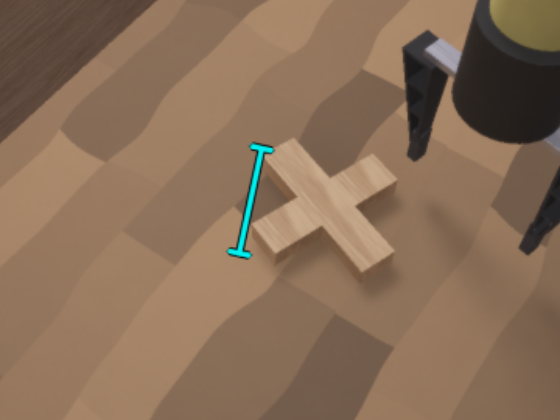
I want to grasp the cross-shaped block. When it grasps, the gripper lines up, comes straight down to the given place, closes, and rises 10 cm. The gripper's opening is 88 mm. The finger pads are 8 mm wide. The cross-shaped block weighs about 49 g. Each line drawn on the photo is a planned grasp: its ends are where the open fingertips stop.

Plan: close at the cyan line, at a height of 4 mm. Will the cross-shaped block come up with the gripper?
No
